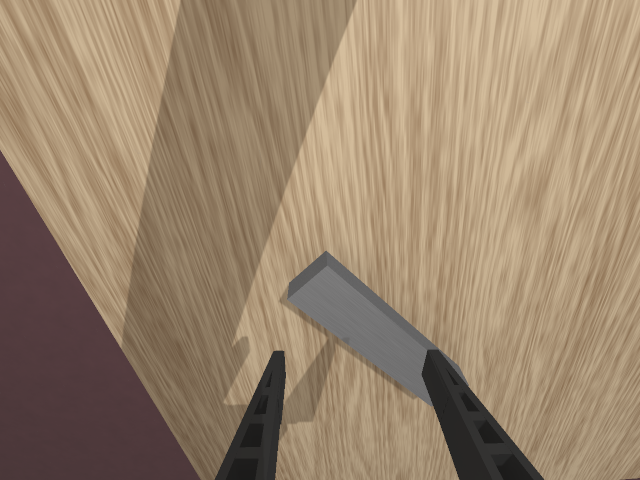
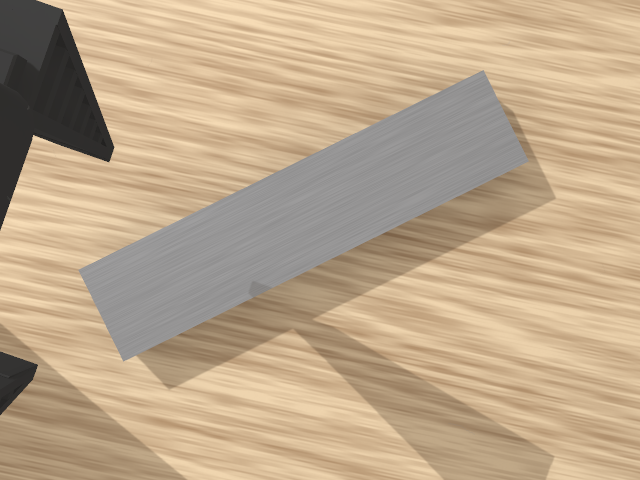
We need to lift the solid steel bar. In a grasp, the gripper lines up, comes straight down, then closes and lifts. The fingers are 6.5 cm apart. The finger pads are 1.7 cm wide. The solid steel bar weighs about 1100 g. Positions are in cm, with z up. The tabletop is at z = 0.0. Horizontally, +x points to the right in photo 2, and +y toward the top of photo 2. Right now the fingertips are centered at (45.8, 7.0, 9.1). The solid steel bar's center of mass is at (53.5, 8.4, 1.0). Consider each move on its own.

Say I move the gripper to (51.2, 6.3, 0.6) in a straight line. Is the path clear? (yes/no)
no

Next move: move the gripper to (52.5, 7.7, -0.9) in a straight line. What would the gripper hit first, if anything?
The solid steel bar

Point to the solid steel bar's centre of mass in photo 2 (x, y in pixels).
(304, 216)

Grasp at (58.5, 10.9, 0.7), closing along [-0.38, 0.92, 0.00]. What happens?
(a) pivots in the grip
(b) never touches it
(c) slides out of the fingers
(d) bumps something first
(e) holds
a

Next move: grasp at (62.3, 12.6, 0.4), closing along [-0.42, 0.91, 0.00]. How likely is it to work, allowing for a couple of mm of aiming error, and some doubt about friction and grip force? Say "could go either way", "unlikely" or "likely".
unlikely

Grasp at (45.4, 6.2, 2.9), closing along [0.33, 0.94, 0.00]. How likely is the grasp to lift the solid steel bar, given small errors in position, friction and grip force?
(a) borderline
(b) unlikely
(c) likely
b

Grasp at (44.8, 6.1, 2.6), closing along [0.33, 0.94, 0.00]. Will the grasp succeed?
No.
